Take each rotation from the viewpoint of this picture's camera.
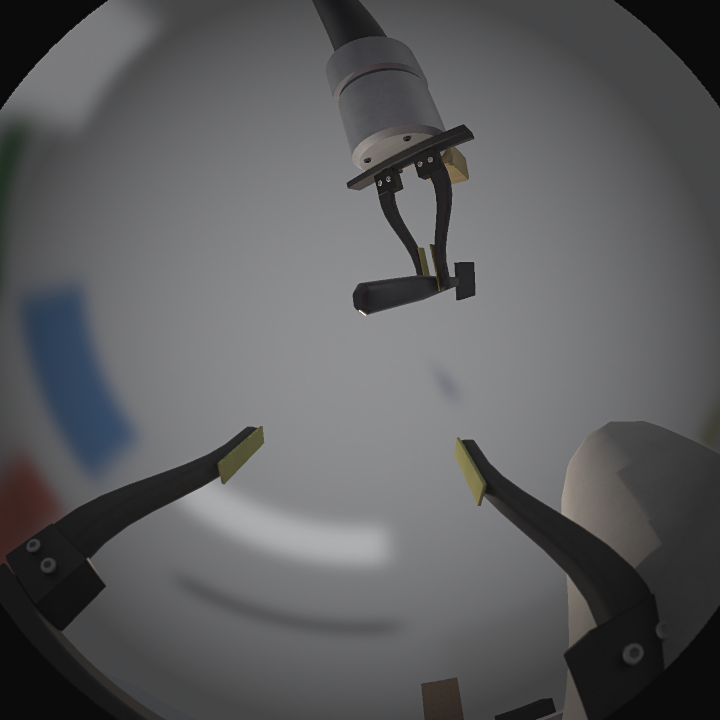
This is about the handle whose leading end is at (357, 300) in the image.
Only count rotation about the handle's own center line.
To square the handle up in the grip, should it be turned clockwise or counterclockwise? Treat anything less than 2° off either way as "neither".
Counterclockwise
